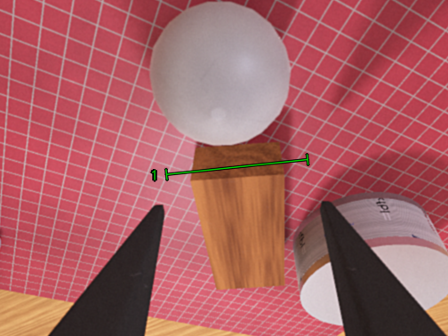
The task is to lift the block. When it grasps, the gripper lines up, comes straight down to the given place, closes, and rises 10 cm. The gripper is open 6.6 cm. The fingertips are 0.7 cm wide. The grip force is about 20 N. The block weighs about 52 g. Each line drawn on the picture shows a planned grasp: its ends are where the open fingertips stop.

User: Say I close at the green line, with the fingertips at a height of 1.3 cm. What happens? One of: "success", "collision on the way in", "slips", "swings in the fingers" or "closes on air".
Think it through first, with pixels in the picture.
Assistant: Open fingertips: [166, 174] and [307, 159]
Way in: clear.
The fingers overlap it by 1.1 cm from their tips.
Width at the pads: 4.0 cm
Once gripped, the pads press on it head-on.
Weight: about 52 g
Center of mass: [244, 223], 4.3 cm horizontally from the middle of where it's gripped
The pads can hold that.
Answer: success
